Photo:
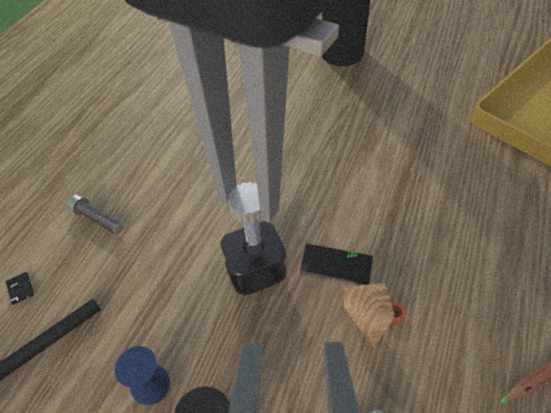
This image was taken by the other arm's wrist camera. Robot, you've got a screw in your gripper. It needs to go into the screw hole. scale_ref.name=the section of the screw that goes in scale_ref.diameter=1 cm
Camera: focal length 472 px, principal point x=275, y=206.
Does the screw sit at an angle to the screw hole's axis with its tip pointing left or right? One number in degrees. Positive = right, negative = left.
0.0
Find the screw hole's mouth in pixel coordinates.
x=253, y=245
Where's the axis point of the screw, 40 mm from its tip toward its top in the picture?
x=248, y=203
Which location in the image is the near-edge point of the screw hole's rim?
x=254, y=252
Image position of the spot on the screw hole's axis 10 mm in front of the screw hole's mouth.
x=252, y=237
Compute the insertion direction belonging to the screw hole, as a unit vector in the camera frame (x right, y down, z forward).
[0.04, 0.61, 0.79]
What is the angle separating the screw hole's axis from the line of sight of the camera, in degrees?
33.0 deg
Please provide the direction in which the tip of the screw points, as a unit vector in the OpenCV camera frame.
[0.04, 0.61, 0.79]
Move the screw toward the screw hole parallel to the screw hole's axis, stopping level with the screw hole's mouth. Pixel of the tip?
x=254, y=245
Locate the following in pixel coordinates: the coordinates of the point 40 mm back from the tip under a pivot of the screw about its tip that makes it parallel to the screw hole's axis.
x=248, y=203
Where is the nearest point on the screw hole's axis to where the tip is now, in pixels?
x=252, y=239
